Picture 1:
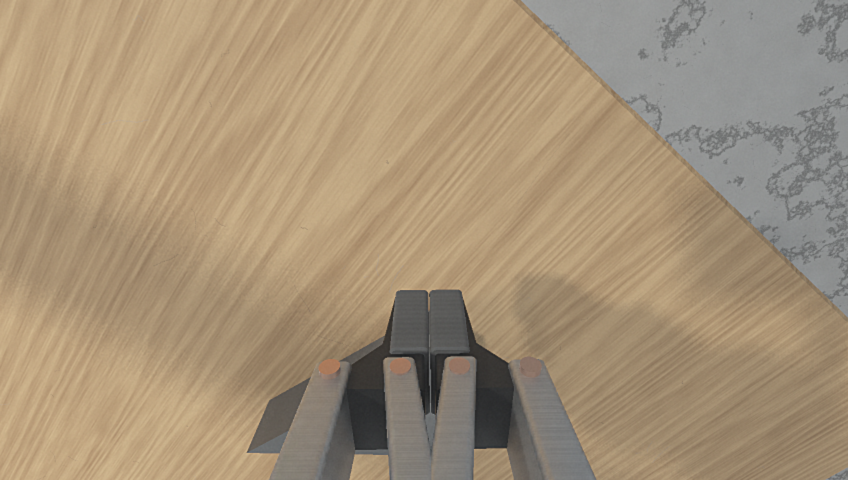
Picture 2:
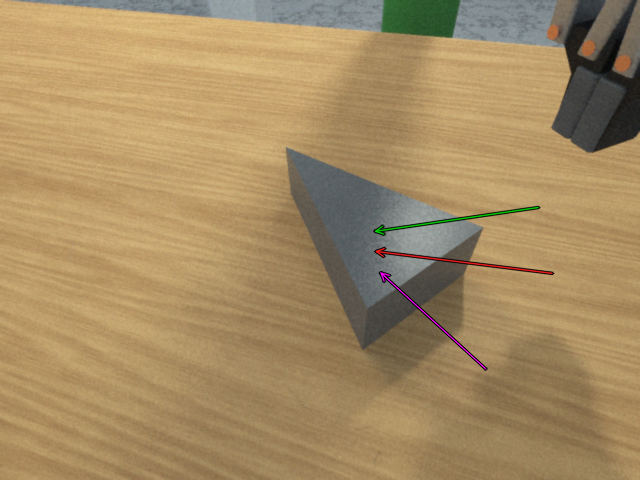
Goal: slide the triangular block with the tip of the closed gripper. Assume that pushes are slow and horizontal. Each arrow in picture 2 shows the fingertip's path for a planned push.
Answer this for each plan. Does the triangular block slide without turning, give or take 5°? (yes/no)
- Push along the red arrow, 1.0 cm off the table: yes
